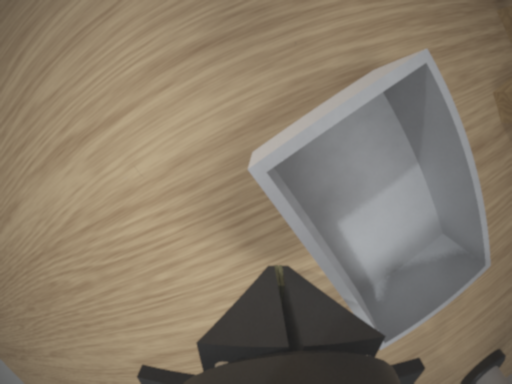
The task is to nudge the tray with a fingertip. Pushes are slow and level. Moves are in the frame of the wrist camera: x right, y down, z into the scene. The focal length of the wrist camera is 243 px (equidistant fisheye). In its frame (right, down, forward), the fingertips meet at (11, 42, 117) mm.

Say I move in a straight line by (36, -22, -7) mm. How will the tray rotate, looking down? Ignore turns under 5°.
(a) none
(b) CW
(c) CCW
a

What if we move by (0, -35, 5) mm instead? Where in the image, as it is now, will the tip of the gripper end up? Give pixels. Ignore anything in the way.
(277, 206)

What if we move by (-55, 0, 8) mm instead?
(176, 268)
